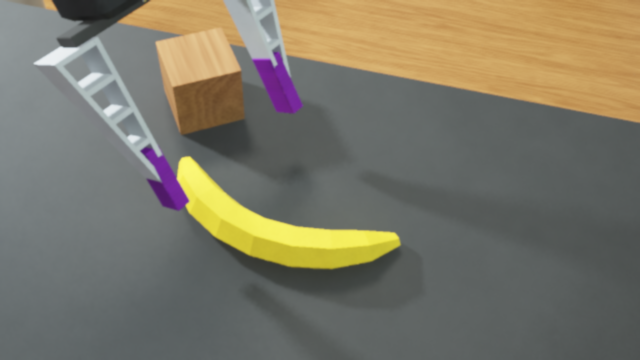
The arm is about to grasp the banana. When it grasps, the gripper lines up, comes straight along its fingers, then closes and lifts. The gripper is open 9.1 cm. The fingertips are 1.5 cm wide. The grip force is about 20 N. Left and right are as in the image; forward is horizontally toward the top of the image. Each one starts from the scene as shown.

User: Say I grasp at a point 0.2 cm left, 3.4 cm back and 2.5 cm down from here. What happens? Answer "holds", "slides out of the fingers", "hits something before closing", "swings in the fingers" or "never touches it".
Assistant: holds

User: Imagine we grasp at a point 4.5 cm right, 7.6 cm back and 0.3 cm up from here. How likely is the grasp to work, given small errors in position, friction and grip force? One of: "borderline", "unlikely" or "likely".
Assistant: unlikely

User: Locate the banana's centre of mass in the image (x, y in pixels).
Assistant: (266, 227)

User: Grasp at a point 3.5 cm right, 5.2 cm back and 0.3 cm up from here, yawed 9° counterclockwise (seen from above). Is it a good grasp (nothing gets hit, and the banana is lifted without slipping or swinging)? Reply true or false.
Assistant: false

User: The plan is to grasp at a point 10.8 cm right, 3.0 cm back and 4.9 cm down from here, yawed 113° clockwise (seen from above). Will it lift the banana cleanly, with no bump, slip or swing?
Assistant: No.

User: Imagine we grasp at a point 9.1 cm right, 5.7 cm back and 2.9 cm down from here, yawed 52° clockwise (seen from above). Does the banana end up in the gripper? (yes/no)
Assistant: no

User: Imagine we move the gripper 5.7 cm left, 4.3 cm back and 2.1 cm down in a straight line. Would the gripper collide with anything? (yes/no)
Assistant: yes

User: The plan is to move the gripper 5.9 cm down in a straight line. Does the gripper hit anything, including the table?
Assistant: Yes
